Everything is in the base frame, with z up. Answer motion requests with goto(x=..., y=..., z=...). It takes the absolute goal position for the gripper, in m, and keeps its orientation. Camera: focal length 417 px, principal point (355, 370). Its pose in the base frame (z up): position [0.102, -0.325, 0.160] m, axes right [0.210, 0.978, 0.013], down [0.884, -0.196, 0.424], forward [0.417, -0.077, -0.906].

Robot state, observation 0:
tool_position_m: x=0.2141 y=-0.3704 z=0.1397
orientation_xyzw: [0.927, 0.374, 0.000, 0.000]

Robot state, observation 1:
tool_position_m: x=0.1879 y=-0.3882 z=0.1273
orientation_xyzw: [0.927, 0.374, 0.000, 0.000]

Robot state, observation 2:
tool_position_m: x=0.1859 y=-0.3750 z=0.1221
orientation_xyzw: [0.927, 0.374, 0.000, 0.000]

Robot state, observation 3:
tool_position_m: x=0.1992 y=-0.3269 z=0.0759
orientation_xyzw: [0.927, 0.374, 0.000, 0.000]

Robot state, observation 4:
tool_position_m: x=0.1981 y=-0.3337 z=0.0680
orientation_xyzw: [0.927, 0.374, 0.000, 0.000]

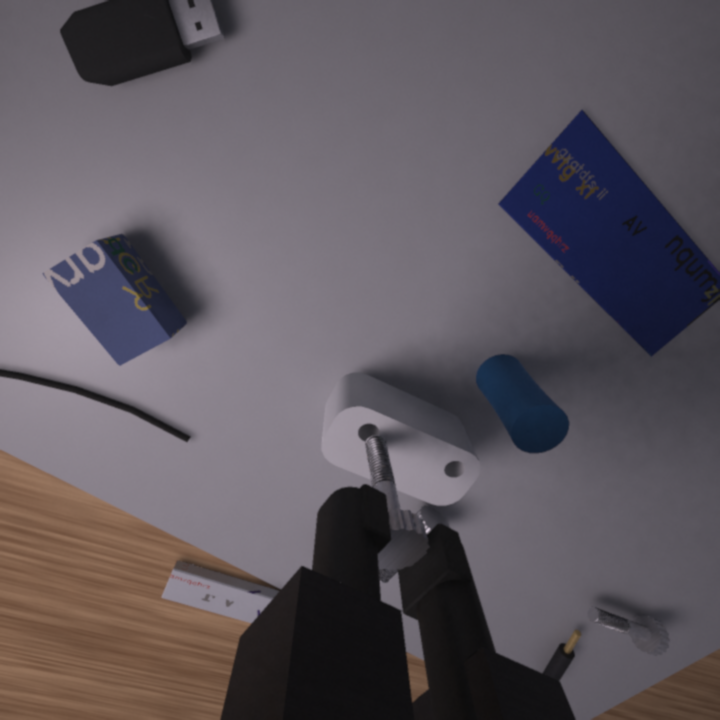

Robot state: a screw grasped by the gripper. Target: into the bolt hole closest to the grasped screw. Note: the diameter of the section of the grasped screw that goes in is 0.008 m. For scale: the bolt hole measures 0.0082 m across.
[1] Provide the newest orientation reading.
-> [0.927, 0.374, 0.000, 0.000]
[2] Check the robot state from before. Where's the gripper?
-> x=0.1981 y=-0.3337 z=0.0680
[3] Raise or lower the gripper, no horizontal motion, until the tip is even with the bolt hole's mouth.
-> goto(x=0.1981, y=-0.3337, z=0.0663)
